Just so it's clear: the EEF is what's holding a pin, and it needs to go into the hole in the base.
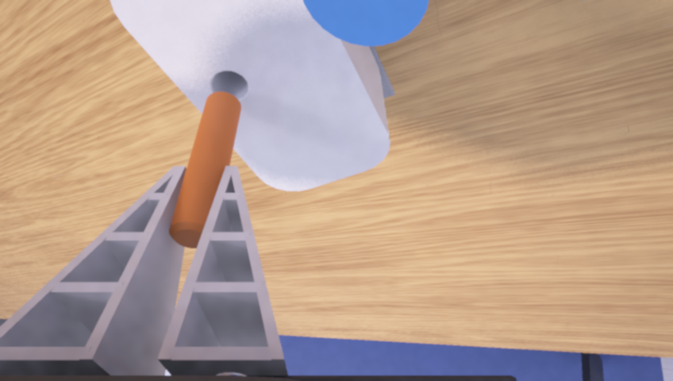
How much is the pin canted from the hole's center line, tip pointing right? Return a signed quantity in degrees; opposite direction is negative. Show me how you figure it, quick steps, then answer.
Tip at (224,103)
30 mm back along its center line: (203,188)
If it were straight, that would be at (206,187)
The difference has a component of 3.2 px left
At about 4.59 px/mm, that's 3.2 / 4.59 = 0.7 mm
Its tail end leans asin(0.7 / 30) = 1° that way, so its tip points right
Final answer: 1

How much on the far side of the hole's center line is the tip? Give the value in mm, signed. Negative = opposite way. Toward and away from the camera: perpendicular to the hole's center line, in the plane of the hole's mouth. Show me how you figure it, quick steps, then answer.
Tip at (224,103), hole at (230,86)
Gap along the axis ≈ 3.7 mm
Pushed straight in, it lands at (226,94)
Its miss has a component of 8.2 px away from the camera
Scale that way ≈ 2.9 px/mm
Offset = 8.2 / 2.9 = 2.8 mm
Final answer: 2.8

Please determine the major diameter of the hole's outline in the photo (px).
37

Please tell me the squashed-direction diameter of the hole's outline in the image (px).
28

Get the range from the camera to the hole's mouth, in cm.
12.9 cm

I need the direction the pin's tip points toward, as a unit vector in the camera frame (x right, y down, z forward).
[0.00, -0.77, 0.64]

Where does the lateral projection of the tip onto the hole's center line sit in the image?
(228,95)
